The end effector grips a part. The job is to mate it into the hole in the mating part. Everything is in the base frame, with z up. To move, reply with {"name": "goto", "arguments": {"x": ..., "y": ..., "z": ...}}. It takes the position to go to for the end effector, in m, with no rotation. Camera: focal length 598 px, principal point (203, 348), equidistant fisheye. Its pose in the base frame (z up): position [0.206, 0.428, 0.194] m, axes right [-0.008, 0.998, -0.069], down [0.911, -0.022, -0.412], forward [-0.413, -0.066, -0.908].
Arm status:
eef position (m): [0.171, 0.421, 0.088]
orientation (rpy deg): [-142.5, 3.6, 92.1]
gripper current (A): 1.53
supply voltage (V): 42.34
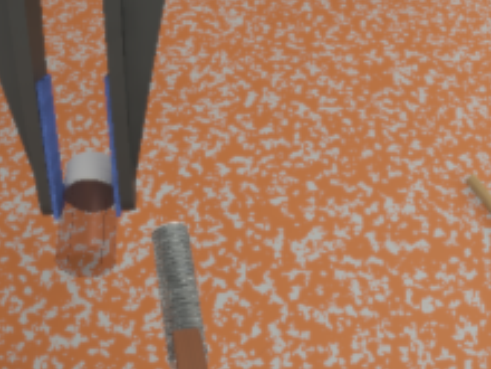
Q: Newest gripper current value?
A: 1.53 A

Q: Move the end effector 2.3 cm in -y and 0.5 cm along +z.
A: {"name": "goto", "arguments": {"x": 0.171, "y": 0.398, "z": 0.093}}

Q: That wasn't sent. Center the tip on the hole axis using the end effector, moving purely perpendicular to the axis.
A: {"name": "goto", "arguments": {"x": 0.172, "y": 0.396, "z": 0.064}}
